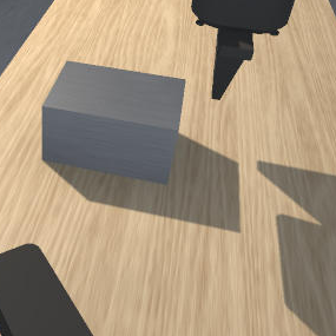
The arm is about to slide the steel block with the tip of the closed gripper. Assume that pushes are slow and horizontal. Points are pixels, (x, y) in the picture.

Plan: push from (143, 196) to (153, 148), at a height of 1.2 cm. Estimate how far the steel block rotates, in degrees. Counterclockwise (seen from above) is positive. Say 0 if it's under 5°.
34
